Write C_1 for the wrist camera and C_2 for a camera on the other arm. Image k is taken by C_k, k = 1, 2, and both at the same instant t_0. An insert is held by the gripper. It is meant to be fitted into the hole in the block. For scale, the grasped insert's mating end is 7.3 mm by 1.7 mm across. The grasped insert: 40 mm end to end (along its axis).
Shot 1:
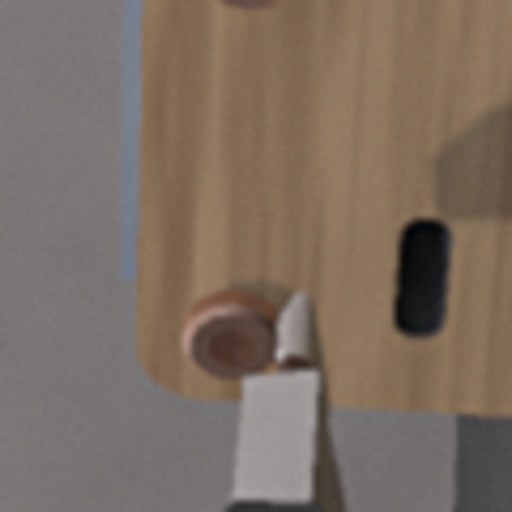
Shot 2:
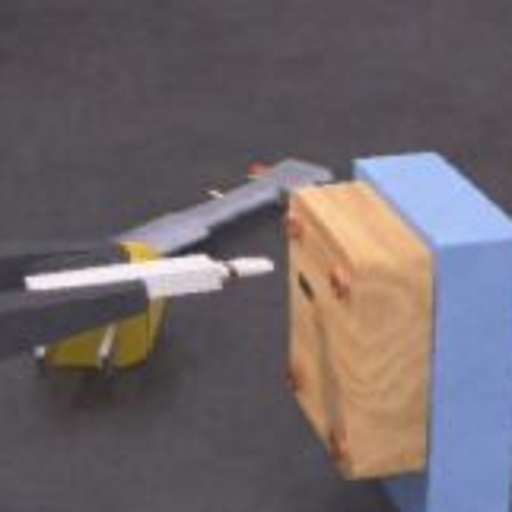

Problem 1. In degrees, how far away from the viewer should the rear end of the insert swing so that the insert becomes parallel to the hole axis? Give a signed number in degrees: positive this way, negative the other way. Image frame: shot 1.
0
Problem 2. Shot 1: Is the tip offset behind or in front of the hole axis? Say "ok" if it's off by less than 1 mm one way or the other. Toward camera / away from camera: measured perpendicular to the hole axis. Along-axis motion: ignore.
in front
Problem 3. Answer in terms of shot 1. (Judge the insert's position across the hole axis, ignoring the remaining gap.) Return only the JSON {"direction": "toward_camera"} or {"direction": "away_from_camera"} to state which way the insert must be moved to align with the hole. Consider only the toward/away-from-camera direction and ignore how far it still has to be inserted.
{"direction": "away_from_camera"}
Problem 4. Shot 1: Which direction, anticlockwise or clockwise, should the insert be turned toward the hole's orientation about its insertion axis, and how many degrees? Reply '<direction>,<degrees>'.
clockwise,12
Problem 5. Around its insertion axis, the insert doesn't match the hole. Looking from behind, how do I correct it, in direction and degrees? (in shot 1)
Clockwise by 12°
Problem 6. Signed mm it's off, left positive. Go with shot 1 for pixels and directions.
6.1 mm
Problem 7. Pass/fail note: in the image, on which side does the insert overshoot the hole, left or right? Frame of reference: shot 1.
Left
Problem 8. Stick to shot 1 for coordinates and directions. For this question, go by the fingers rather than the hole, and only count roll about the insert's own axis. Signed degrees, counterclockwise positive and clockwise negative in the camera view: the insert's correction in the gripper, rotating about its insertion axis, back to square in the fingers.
-12°
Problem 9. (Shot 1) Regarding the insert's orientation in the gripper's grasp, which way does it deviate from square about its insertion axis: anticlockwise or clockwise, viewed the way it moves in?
Anticlockwise
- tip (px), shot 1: x=308, y=324
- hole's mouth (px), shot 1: x=422, y=279
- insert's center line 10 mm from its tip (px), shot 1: x=299, y=461
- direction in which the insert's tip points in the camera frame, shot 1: [0.02, -0.48, 0.87]
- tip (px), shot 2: x=269, y=264
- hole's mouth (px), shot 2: x=305, y=287
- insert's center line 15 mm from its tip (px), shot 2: x=181, y=275
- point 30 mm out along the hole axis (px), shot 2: x=132, y=310
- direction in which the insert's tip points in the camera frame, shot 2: [0.98, -0.15, 0.13]
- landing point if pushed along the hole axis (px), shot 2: x=309, y=259
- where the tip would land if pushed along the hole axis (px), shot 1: x=312, y=240
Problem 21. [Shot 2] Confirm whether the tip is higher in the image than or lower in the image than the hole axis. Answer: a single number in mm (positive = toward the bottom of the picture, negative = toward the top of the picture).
-4.6
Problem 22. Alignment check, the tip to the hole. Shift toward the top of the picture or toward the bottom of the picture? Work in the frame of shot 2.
down
